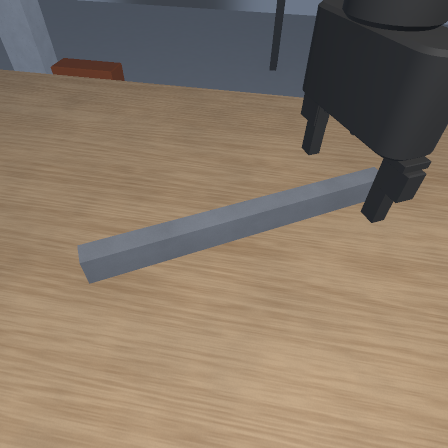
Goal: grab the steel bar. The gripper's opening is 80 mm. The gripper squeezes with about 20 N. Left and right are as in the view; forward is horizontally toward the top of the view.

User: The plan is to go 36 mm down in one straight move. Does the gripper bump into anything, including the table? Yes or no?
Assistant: Yes
